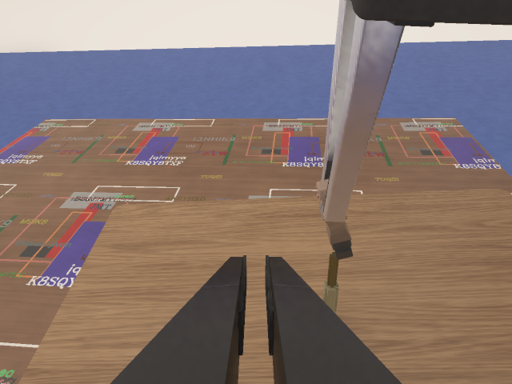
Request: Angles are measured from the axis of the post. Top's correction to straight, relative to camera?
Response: 14° away from the camera.

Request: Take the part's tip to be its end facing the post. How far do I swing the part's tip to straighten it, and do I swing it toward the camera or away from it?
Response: 14°, toward the camera

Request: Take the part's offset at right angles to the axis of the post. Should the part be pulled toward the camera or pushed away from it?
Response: pulled

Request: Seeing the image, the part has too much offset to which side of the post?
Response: The right

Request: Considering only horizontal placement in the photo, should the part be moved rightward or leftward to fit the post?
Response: It should be moved leftward.

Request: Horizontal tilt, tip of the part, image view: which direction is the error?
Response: Right
